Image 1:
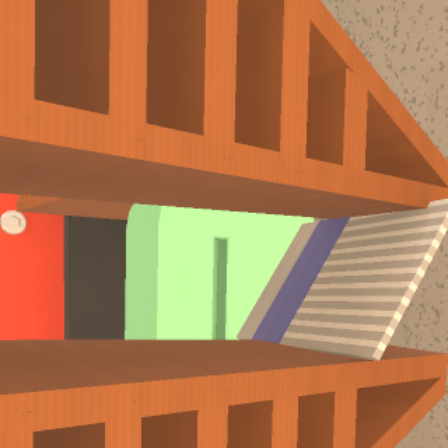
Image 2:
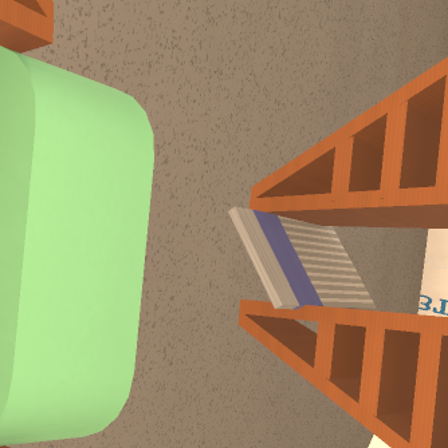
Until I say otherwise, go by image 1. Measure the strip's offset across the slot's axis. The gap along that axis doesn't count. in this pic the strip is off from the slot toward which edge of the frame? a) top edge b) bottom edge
a
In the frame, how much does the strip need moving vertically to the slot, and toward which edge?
2 mm, toward the bottom edge
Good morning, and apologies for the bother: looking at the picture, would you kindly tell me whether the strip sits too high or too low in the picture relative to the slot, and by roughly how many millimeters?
Too high, by 2 mm
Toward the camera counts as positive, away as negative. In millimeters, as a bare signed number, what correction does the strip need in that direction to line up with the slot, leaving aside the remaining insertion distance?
-5
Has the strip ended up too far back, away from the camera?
No
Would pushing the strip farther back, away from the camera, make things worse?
No
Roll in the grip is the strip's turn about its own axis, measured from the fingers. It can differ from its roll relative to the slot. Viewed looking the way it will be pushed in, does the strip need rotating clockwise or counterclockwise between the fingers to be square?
counterclockwise
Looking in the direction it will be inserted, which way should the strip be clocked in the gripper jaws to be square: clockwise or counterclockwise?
Counterclockwise
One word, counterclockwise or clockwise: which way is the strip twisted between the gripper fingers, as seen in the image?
clockwise
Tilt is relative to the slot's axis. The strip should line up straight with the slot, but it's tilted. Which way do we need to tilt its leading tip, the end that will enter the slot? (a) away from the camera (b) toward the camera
b
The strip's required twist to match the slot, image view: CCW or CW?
CCW
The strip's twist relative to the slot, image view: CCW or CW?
CW
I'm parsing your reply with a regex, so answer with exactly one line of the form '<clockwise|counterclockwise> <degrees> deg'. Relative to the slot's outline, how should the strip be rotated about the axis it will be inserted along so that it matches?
counterclockwise 31 deg
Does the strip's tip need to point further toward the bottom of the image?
No
